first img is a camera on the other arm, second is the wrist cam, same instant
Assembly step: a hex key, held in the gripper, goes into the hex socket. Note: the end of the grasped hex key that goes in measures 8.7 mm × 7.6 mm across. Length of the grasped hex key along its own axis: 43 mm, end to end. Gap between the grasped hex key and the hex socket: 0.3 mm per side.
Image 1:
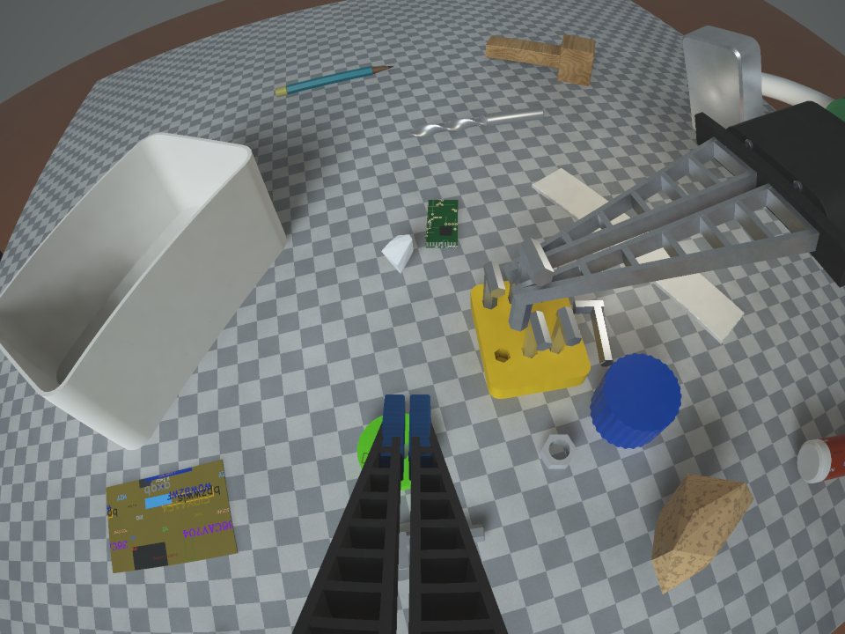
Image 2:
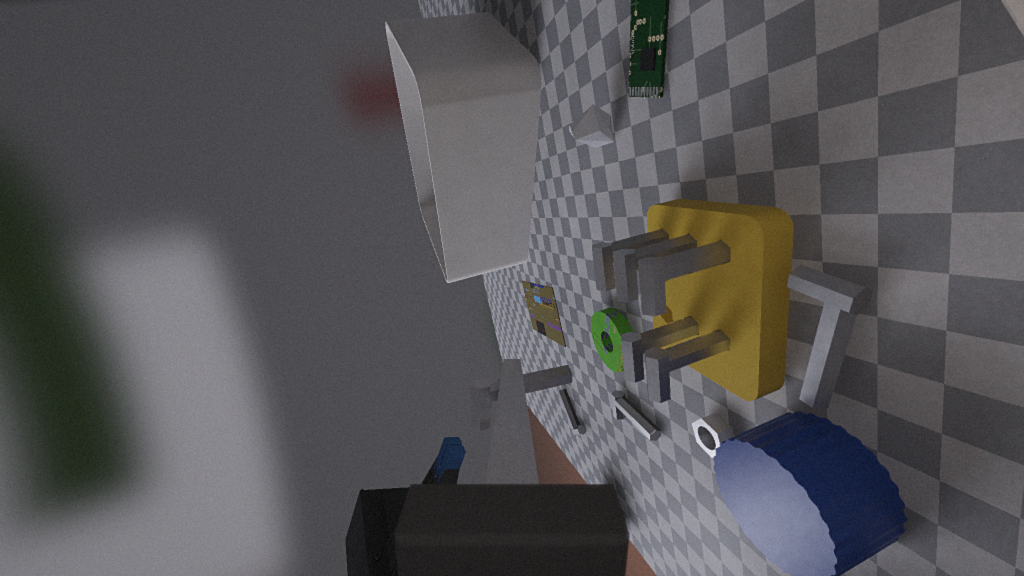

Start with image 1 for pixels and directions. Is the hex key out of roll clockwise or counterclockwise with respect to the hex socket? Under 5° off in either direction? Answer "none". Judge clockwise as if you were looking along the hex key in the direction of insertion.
none
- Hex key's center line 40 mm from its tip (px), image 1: (532, 251)
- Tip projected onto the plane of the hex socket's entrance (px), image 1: (507, 375)
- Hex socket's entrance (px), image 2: (666, 313)
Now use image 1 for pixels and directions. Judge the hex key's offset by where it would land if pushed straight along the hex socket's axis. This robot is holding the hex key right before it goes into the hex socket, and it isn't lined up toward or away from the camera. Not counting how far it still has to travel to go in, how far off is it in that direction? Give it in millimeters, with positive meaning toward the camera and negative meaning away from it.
+11.6 mm
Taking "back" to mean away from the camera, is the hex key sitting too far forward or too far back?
too far forward
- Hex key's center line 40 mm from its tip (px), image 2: (478, 393)
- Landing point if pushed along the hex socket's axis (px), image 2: (667, 338)
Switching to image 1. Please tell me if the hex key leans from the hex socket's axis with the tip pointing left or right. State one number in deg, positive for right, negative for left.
-1
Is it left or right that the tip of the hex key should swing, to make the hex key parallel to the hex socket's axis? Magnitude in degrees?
Right, 1°
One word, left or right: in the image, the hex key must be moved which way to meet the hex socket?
left
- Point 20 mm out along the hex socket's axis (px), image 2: (627, 326)
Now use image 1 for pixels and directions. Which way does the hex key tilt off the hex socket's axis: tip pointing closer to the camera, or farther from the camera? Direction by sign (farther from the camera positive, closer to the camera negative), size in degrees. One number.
-12
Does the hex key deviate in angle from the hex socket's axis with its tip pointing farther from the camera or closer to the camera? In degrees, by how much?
Closer, 12°
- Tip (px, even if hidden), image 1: (517, 325)
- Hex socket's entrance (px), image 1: (502, 355)
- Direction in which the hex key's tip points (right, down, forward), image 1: [0.01, 0.70, 0.71]
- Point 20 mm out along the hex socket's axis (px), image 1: (505, 336)
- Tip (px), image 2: (568, 373)
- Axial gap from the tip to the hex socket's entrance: 50.4 mm
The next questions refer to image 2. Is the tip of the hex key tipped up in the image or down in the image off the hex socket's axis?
Down
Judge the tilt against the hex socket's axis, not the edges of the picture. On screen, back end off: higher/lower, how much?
Higher, 6°
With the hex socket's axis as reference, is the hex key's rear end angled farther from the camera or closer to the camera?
Closer
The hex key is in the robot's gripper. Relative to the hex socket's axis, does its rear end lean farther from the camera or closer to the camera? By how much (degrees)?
Closer, 10°
